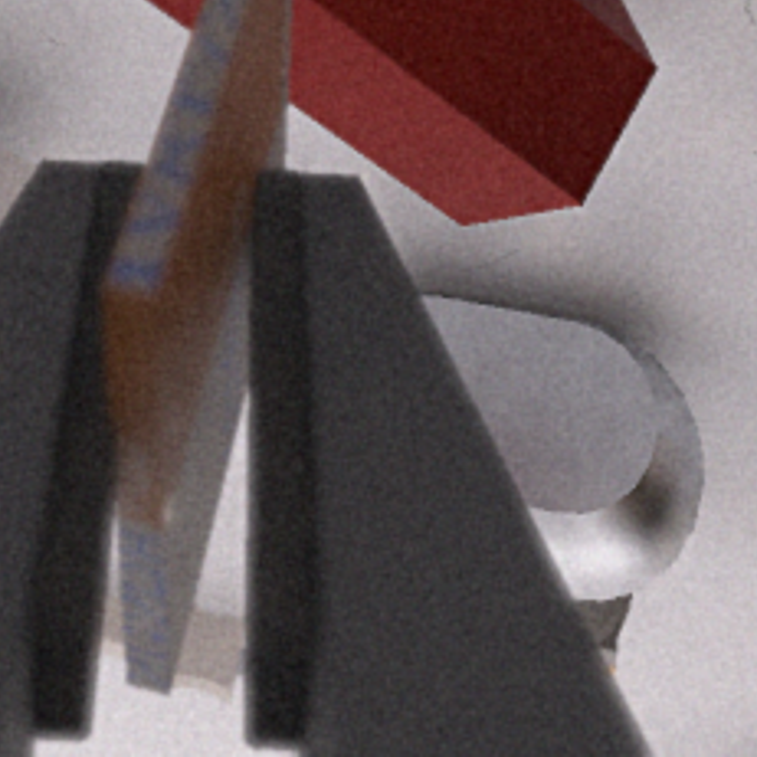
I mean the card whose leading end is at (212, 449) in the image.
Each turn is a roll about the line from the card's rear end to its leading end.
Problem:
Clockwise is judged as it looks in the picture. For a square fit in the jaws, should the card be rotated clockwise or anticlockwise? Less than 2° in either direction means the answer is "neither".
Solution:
anticlockwise
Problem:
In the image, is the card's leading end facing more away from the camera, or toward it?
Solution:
away
